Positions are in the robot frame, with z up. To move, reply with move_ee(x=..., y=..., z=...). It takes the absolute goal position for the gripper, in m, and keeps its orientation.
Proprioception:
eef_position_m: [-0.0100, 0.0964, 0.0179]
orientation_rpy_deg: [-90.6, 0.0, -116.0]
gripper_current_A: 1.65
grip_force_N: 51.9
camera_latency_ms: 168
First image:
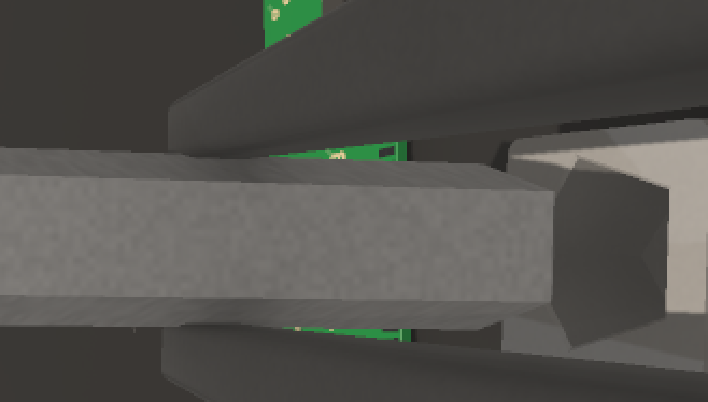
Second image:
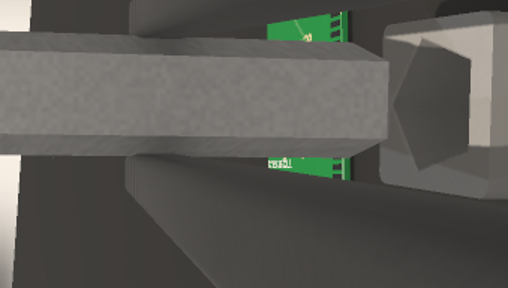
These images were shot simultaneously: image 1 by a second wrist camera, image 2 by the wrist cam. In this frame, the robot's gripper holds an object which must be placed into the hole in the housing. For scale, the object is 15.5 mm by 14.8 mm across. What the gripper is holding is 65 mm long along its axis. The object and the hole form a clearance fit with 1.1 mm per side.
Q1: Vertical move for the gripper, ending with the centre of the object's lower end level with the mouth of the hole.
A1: move_ee(x=-0.0100, y=0.0964, z=0.0081)
